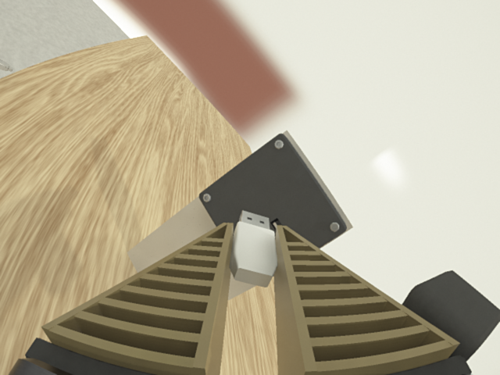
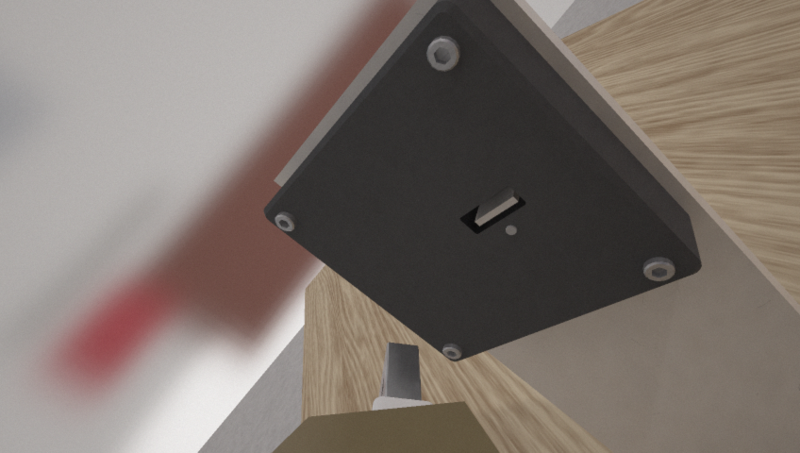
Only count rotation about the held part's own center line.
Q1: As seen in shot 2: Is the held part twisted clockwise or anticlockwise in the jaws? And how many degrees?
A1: 15.1° clockwise

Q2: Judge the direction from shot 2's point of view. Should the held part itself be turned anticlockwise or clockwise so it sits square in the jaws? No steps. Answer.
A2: anticlockwise

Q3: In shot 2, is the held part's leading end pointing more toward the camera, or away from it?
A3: away

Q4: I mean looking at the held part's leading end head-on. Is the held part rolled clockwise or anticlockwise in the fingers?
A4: anticlockwise
